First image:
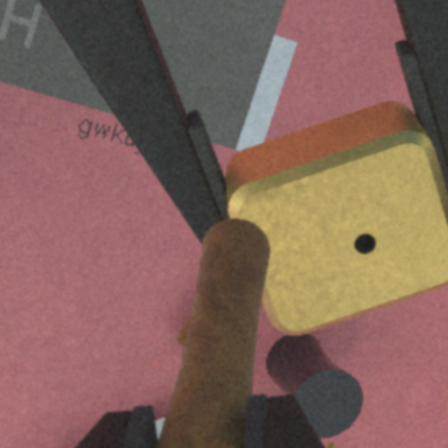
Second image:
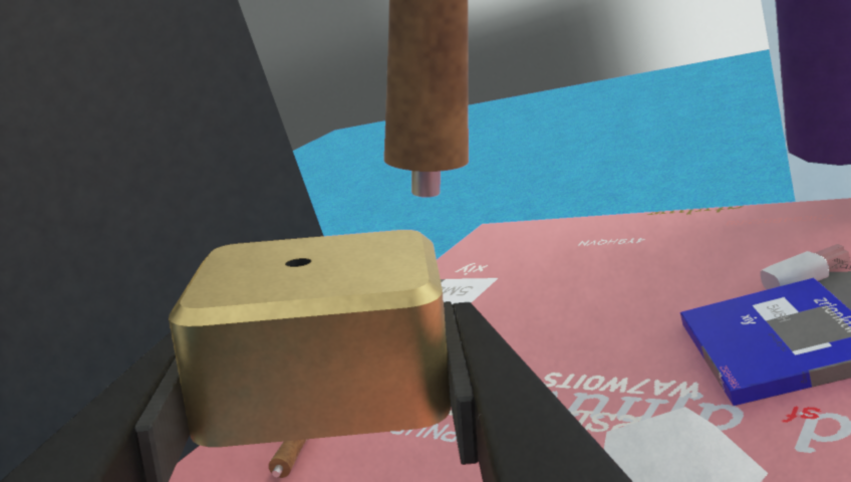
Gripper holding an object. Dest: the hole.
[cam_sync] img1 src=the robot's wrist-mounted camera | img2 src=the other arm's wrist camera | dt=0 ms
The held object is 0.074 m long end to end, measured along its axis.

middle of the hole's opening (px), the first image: (365, 243)
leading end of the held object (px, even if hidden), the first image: (237, 240)
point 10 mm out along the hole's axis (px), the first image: (372, 265)
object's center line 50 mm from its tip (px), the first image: (215, 378)
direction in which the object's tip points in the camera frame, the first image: [-0.04, -0.39, 0.92]
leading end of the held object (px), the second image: (425, 193)
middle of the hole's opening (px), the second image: (298, 262)
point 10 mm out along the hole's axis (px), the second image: (290, 202)
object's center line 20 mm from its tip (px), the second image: (428, 45)
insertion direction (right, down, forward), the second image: [0.07, 0.95, 0.31]
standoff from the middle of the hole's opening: 13.3 mm
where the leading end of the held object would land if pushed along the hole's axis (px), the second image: (432, 283)
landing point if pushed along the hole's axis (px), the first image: (235, 211)
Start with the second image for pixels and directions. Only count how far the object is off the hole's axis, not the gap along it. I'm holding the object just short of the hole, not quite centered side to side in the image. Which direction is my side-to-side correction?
Leftward.
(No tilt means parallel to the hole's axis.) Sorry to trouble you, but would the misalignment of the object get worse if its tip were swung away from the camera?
Yes
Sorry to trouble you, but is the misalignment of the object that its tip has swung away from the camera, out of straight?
Yes
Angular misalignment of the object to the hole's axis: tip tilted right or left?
left
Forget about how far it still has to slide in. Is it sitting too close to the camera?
Yes
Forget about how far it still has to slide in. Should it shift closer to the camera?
No
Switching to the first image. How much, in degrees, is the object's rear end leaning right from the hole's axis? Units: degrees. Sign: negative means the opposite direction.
-5
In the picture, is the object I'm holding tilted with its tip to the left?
No
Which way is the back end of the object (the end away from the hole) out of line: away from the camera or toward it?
Toward it
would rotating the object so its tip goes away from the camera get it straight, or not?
no
